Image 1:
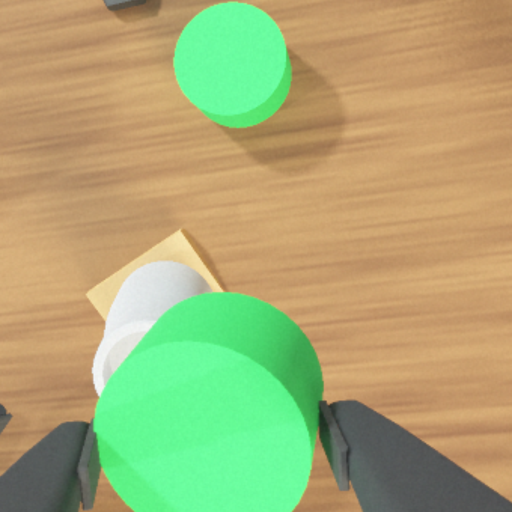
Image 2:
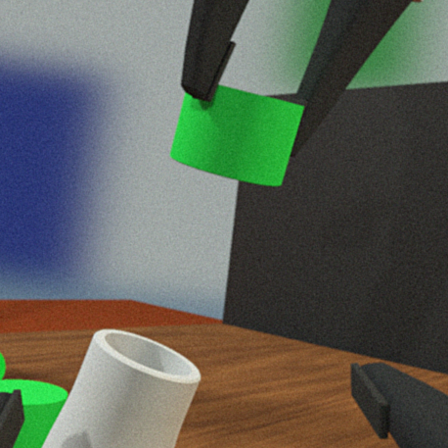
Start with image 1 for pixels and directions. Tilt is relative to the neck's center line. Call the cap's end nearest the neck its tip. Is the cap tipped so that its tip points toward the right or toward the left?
Its tip points toward the right.
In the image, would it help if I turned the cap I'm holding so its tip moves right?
No
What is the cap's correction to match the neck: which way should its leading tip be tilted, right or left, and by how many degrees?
Left, 11 degrees
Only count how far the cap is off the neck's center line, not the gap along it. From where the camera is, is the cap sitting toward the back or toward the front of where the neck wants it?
front
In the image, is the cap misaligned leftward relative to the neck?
No
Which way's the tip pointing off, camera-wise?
Toward the camera.
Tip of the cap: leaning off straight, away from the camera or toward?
Toward
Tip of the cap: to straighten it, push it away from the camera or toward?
Away
